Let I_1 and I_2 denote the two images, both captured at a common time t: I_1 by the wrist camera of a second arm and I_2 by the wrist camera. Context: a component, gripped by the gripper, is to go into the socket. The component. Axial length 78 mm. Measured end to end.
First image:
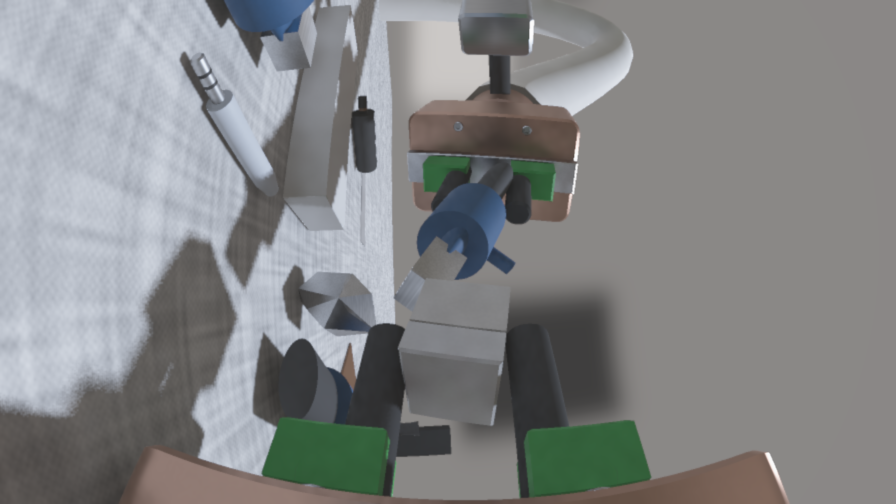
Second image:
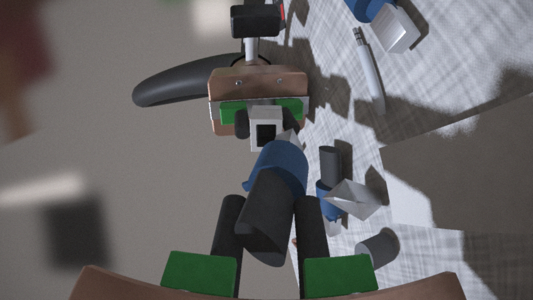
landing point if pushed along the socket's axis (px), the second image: (289, 136)
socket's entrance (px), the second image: (266, 136)
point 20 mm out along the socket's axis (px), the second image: (265, 153)
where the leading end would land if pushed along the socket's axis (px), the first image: (411, 311)
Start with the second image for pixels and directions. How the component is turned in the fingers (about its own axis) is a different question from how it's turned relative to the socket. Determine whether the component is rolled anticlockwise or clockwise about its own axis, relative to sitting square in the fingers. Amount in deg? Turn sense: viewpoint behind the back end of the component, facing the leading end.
anticlockwise, 30 degrees
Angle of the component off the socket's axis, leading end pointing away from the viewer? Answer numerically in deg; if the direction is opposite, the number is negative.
+3
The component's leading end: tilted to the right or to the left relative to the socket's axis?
right
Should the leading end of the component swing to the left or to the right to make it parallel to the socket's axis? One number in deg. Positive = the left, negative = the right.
+11
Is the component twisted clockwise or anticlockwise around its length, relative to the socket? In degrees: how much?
anticlockwise, 30 degrees
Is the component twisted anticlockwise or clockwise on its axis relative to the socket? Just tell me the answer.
anticlockwise
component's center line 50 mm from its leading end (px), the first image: (474, 214)
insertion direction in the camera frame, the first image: [-0.20, 0.53, -0.82]
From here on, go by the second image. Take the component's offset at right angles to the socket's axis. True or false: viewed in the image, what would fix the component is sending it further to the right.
False
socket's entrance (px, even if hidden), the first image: (467, 318)
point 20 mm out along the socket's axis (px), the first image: (477, 273)
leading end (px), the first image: (417, 296)
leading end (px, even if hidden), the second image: (290, 141)
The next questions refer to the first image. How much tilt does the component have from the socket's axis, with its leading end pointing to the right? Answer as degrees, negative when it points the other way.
-10
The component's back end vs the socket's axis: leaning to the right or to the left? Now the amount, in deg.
right, 10 degrees
